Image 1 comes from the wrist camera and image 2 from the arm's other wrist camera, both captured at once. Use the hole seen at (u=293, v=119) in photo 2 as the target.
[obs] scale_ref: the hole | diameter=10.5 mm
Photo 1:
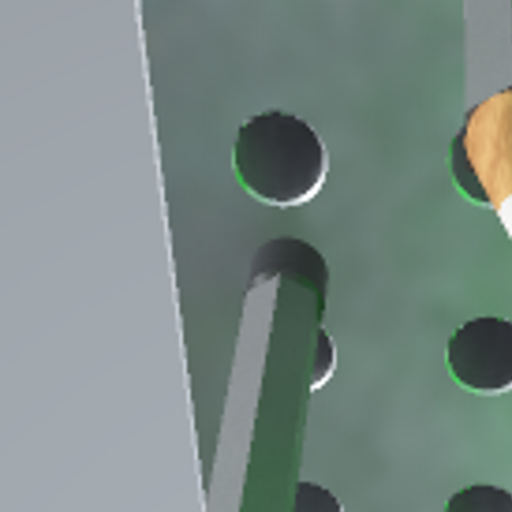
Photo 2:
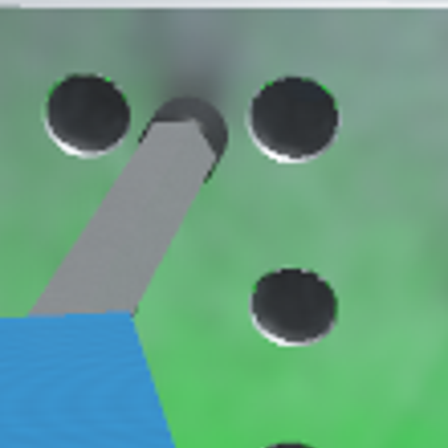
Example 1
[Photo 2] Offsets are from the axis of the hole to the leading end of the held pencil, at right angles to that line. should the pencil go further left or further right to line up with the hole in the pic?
further right
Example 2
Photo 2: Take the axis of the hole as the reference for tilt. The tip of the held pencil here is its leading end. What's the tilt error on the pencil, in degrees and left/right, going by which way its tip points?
3° right
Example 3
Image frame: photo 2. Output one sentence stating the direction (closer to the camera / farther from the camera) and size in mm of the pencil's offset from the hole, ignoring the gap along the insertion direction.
The pencil is 4 mm farther from the camera.
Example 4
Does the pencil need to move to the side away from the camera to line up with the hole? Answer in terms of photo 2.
No
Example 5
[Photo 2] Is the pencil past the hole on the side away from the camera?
Yes
